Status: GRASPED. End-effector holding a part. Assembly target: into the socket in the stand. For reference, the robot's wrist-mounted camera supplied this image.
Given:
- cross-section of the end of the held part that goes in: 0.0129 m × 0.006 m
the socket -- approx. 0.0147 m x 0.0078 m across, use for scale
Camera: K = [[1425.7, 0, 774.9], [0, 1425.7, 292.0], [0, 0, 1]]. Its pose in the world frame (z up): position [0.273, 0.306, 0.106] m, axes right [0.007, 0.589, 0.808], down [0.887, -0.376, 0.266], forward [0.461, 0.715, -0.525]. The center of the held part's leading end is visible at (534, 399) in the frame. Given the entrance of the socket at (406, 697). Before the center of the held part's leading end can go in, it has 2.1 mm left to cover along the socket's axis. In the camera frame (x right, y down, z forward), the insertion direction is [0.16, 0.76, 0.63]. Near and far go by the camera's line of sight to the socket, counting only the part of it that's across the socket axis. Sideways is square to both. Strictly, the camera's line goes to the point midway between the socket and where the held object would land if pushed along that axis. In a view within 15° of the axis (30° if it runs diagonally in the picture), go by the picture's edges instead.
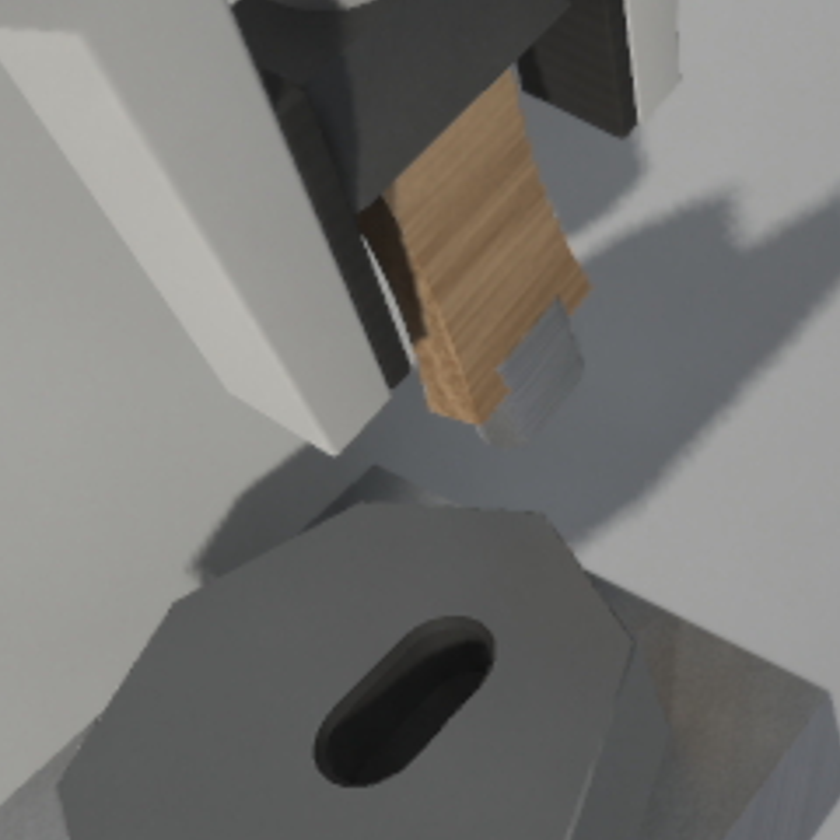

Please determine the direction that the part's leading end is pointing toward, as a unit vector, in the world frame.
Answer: [0.96, 0.29, -0.01]

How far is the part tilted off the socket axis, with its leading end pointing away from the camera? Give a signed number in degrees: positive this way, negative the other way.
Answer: +1

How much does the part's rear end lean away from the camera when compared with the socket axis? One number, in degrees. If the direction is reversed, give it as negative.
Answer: -1

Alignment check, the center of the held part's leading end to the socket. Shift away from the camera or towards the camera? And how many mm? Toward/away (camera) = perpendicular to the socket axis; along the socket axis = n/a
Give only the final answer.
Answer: Towards, 23.3 mm

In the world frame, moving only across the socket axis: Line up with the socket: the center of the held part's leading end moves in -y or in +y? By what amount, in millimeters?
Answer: -y, 27.0 mm

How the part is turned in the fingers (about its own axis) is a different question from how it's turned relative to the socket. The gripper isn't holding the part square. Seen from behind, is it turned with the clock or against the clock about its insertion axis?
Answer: It's turned against the clock.

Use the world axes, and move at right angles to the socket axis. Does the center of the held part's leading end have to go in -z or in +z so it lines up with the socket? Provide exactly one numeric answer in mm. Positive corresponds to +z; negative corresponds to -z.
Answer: +11.4

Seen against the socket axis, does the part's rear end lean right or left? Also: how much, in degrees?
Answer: Left, 1°

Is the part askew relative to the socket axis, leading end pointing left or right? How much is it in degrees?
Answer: Right, 1°

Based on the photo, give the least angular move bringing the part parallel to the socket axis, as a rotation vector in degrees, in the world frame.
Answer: [0, 0, -2]

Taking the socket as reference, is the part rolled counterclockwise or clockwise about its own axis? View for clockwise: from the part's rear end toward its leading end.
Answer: Counterclockwise

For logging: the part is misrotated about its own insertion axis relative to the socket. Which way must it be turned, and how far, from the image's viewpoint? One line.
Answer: clockwise 8 degrees
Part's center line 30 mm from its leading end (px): (426, 131)
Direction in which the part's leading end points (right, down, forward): [0.17, 0.74, 0.65]
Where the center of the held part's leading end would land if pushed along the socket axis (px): (540, 415)
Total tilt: 2°
